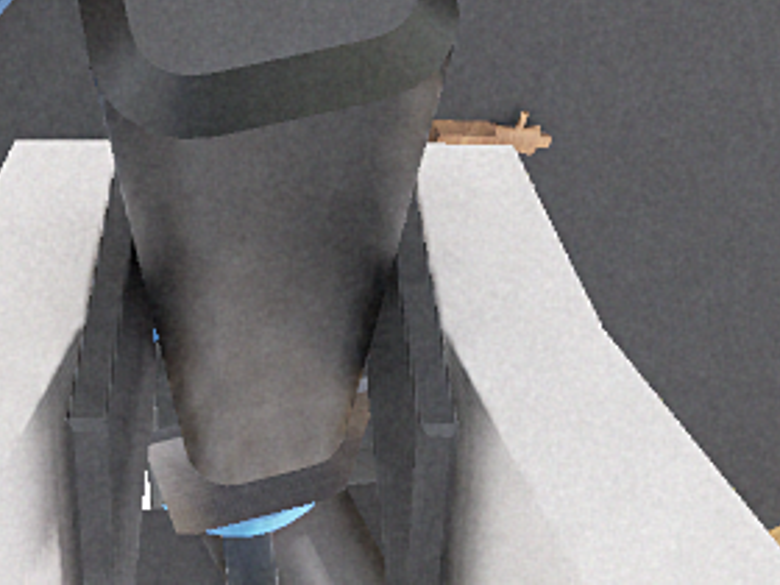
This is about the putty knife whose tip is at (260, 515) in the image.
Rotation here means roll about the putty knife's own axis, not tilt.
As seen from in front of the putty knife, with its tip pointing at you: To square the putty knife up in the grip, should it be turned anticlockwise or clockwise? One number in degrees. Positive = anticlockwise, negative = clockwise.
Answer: 14

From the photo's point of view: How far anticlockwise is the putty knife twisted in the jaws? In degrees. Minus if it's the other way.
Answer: 14

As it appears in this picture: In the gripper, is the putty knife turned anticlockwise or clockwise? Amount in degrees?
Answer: anticlockwise, 14°

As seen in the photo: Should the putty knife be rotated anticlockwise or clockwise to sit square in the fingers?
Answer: clockwise
